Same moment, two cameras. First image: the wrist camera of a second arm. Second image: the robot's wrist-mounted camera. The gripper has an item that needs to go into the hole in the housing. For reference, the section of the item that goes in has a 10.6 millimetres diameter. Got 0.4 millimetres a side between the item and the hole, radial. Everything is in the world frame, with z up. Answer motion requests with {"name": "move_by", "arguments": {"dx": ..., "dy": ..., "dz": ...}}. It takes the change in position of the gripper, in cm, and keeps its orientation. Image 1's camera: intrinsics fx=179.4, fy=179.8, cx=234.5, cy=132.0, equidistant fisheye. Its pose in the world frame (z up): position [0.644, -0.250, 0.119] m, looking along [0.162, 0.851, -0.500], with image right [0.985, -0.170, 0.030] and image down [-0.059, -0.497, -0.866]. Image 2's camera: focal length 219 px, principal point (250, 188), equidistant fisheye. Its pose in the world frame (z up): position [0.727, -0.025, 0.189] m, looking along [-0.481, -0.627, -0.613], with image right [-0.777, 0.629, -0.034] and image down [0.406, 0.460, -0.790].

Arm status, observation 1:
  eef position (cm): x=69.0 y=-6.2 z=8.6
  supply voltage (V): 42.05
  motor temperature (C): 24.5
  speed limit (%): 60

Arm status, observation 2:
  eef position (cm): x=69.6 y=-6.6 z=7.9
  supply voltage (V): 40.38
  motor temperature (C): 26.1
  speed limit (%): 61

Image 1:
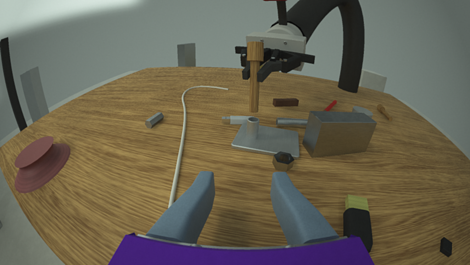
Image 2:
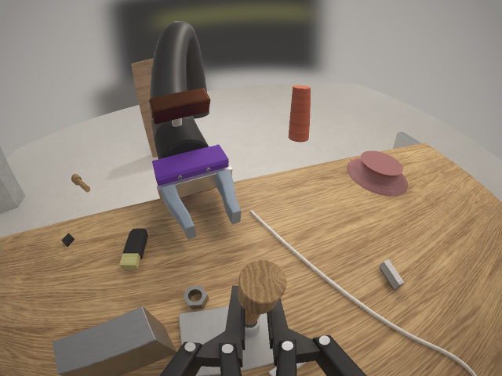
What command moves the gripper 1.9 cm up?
{"name": "move_by", "arguments": {"dx": 0.0, "dy": 0.0, "dz": 1.9}}
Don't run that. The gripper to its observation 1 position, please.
{"name": "move_by", "arguments": {"dx": -0.6, "dy": 0.4, "dz": 0.7}}
